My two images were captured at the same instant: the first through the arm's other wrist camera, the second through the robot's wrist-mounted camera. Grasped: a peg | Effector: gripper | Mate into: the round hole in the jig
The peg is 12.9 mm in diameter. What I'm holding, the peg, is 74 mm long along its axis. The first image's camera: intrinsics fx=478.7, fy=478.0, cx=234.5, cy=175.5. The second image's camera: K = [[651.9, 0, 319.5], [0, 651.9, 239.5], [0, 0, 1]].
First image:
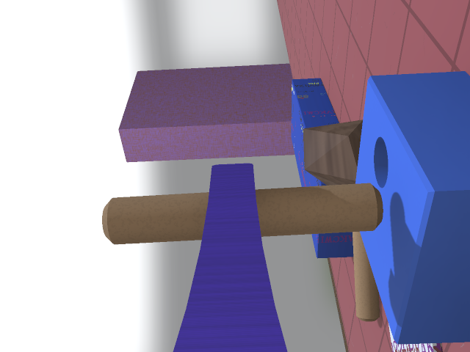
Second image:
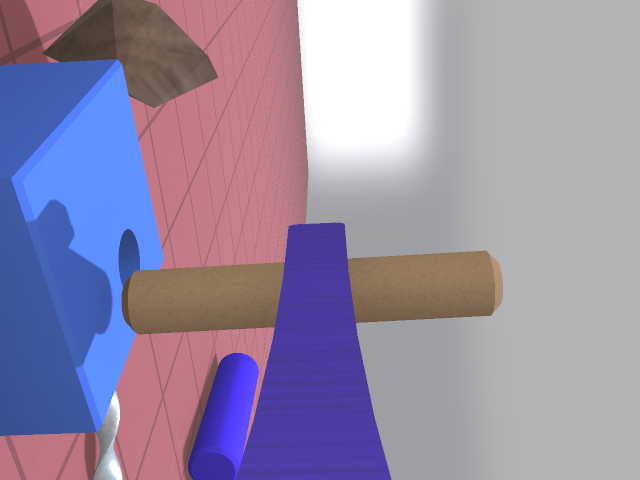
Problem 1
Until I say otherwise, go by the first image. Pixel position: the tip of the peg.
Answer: (378, 206)
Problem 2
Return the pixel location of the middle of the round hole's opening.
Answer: (380, 162)
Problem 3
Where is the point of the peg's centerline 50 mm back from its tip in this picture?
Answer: (193, 216)
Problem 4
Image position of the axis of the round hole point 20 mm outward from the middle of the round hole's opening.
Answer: (312, 165)
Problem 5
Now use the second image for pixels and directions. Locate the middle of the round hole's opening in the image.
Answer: (129, 262)
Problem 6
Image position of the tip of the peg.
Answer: (128, 302)
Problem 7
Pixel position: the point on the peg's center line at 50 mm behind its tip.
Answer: (376, 289)
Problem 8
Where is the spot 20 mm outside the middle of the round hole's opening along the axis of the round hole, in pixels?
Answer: (217, 258)
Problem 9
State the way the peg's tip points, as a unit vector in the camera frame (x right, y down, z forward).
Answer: [-1.00, 0.06, 0.04]
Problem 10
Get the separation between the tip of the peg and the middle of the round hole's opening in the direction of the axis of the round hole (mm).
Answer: 5 mm
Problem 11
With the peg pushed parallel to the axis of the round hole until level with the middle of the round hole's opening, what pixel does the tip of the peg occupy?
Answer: (105, 303)
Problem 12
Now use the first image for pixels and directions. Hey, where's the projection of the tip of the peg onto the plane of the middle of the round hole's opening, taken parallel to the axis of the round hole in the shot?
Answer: (396, 205)
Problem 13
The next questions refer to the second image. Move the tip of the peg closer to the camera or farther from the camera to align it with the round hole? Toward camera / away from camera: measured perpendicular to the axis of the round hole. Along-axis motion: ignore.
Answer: Farther
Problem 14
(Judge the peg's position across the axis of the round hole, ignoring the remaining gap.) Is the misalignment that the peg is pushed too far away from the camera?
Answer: No
